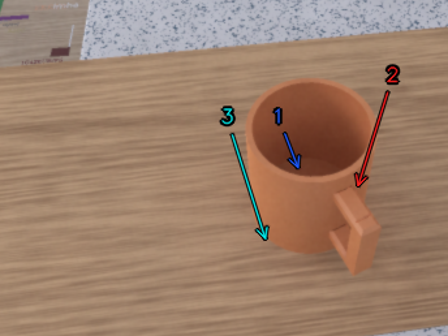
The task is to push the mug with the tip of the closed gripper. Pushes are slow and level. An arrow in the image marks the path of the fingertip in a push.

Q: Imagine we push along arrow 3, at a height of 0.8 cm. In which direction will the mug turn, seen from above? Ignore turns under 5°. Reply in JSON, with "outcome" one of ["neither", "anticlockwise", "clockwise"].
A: {"outcome": "anticlockwise"}
